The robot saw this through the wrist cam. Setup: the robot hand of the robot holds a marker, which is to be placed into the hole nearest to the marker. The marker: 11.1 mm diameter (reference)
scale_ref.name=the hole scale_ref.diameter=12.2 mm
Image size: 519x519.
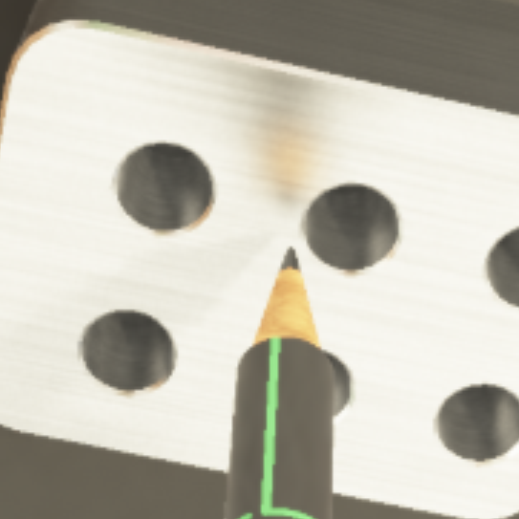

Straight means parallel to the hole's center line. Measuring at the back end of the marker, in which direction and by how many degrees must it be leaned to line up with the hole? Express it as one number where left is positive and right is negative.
-2°

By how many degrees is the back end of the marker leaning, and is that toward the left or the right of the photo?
2°, toward the left.

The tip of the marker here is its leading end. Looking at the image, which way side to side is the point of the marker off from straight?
Right

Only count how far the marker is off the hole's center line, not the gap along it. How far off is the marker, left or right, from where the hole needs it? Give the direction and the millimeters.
8 mm left

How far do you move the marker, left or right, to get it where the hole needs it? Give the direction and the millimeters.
8 mm right

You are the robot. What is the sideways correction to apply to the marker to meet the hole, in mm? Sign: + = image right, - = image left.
+8 mm

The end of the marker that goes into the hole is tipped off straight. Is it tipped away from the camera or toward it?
toward
